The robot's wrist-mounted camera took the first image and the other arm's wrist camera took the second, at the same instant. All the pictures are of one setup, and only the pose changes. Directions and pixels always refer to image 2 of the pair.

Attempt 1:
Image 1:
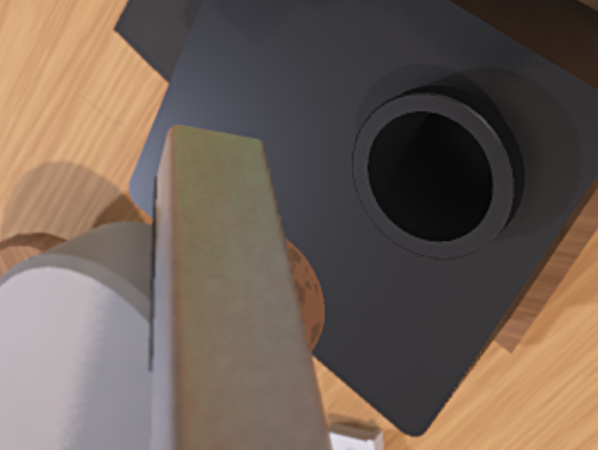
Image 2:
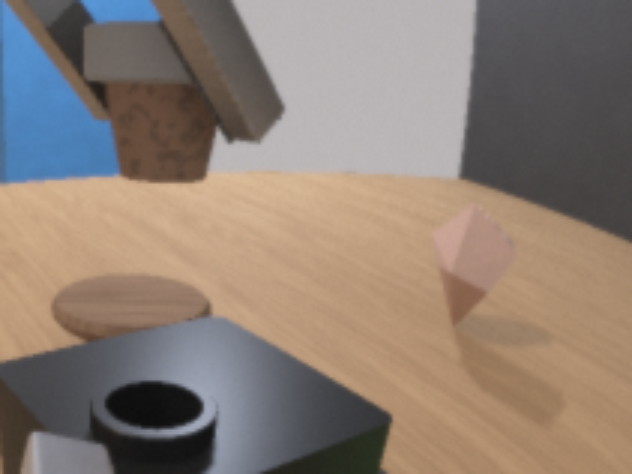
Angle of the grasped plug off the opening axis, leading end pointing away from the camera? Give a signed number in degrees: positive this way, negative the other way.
0
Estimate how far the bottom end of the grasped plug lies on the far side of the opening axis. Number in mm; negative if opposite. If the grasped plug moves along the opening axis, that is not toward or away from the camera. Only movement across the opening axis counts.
0.0
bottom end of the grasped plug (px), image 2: [162, 175]
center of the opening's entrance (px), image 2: [154, 403]

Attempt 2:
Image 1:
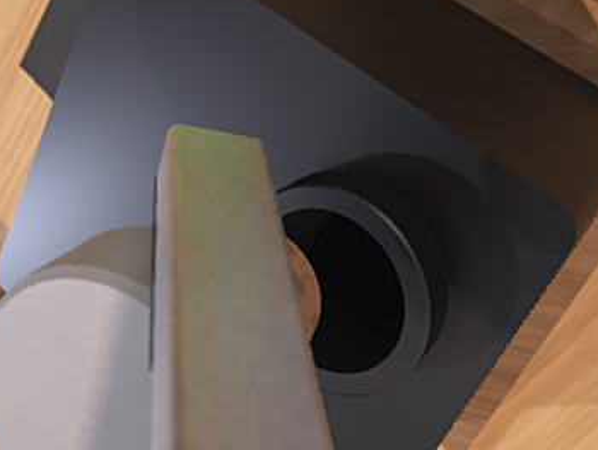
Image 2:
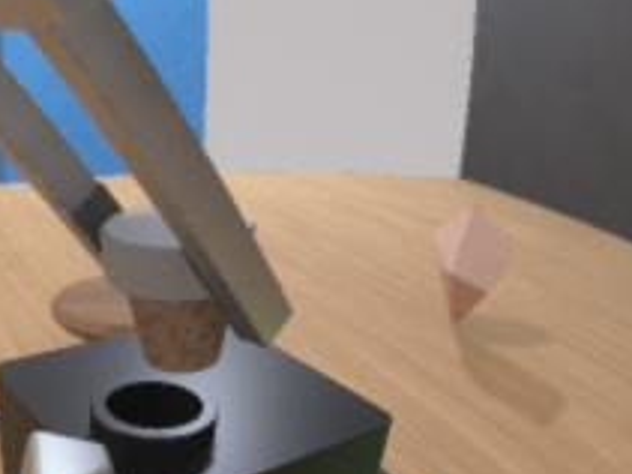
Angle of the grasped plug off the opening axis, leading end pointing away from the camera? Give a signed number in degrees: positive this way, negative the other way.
4
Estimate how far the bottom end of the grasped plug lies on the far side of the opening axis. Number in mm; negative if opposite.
-0.2
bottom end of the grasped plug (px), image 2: [182, 353]
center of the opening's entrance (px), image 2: [154, 403]

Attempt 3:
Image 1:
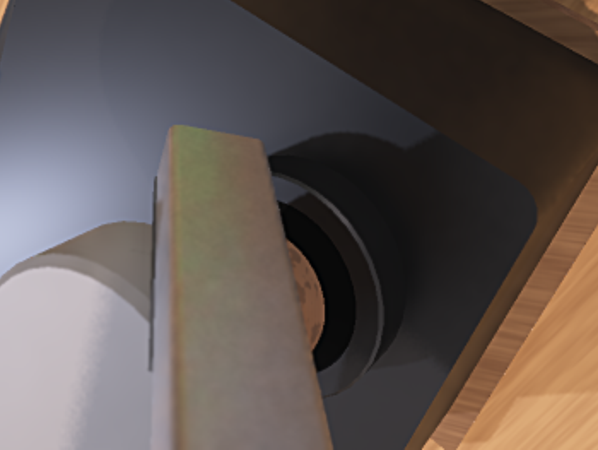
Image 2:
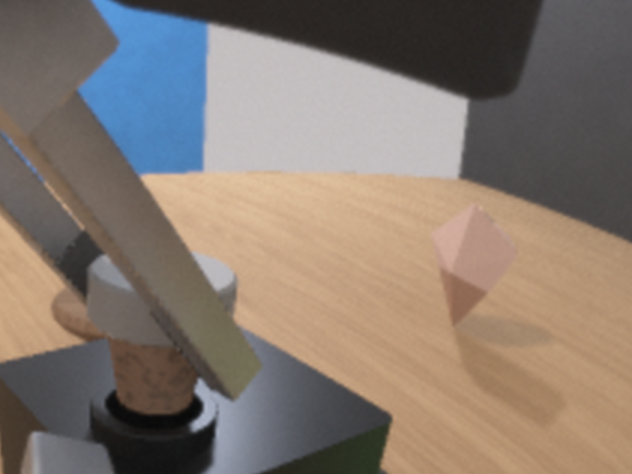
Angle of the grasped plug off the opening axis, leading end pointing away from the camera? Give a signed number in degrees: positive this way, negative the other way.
2
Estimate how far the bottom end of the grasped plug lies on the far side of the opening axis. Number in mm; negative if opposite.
0.1
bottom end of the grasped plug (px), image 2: [154, 394]
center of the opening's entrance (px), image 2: [154, 403]

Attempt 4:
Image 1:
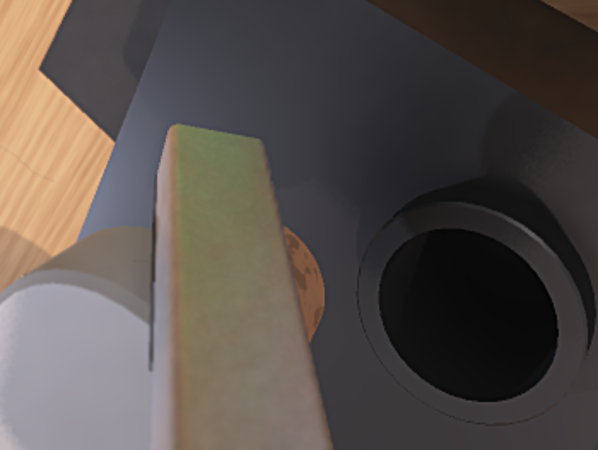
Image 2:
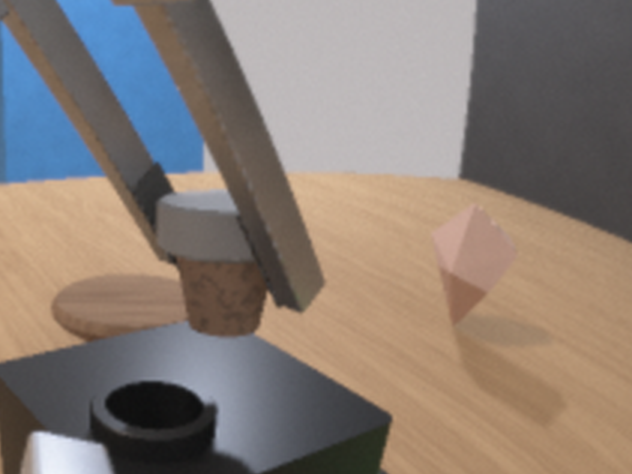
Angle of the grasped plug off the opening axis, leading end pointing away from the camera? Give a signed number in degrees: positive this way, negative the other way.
-2
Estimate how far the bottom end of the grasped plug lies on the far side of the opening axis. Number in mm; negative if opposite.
17.3
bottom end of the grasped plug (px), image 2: [224, 324]
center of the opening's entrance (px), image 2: [154, 403]
